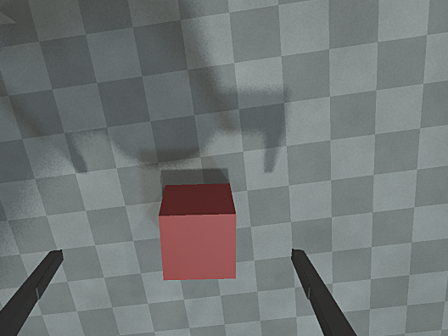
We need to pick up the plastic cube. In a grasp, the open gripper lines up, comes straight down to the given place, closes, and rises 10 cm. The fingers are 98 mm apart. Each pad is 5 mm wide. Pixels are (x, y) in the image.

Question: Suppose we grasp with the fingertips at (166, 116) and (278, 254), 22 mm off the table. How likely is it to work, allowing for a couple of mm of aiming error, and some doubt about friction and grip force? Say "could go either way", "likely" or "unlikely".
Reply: unlikely
